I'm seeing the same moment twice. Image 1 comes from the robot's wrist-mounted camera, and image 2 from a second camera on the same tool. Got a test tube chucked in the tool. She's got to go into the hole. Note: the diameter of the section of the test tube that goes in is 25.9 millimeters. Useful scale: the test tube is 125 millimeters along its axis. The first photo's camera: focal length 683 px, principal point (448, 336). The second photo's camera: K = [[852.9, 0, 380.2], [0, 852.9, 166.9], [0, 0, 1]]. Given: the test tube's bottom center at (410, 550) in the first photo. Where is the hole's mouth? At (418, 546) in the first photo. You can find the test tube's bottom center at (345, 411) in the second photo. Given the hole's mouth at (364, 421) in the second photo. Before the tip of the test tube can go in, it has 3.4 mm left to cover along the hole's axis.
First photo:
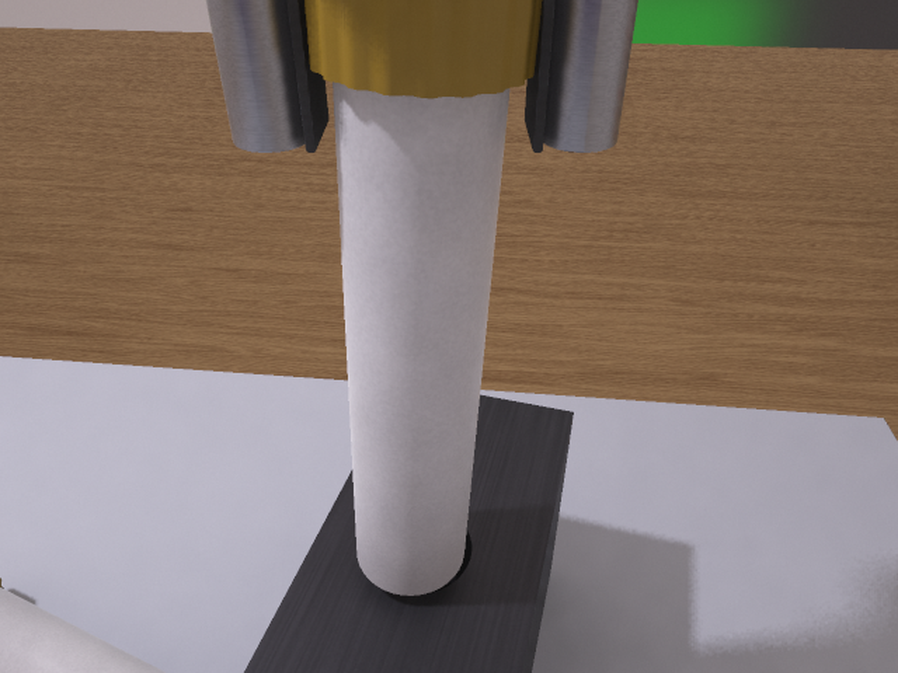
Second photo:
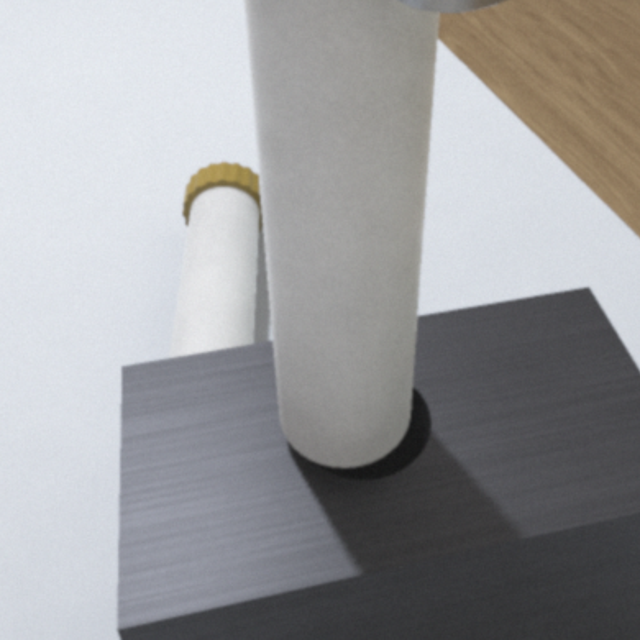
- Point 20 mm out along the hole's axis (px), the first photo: (416, 492)
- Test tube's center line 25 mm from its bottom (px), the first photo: (412, 479)
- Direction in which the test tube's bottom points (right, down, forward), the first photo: [-0.05, 0.81, 0.59]
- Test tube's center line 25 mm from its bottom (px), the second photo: (344, 328)
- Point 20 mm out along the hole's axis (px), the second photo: (363, 353)
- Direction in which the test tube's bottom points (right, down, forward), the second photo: [-0.02, 0.78, 0.62]
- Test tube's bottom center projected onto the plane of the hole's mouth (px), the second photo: (345, 422)
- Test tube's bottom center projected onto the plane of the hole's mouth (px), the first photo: (411, 558)
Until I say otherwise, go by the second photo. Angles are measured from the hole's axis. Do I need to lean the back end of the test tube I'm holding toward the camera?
No.
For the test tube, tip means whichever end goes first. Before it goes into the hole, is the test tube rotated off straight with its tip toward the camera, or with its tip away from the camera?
It's rotated with its tip away from the camera.
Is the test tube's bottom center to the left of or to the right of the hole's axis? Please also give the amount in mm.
3.9 mm left
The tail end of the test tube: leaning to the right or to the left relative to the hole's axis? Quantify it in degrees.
1 degree right
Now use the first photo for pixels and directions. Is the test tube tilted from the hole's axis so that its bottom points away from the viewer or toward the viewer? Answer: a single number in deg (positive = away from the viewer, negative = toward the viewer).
0
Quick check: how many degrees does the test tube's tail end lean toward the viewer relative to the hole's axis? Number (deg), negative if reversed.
0
